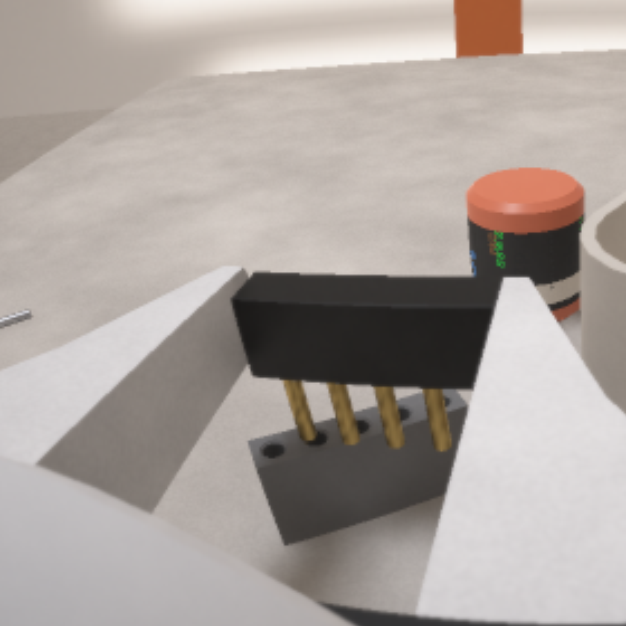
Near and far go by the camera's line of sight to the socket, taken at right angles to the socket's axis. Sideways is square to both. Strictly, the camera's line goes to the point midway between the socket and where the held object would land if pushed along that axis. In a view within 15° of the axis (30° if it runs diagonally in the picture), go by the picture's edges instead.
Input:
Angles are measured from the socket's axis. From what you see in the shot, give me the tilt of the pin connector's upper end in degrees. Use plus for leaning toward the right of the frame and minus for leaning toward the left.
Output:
-2°
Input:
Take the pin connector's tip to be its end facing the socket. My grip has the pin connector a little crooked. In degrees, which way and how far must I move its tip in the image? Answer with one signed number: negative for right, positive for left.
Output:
2°
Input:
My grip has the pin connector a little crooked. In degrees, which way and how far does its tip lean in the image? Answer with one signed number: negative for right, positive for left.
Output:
-2°
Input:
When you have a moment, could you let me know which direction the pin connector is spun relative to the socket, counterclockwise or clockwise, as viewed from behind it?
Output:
Clockwise
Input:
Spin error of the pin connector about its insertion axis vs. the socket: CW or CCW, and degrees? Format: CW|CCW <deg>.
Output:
CW 34
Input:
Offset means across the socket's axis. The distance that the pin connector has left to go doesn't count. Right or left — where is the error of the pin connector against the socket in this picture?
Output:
Right
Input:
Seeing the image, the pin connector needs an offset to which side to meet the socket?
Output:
The left
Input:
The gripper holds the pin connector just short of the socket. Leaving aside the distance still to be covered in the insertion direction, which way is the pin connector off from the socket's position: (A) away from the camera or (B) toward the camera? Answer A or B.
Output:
B
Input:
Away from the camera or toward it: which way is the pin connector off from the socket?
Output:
toward
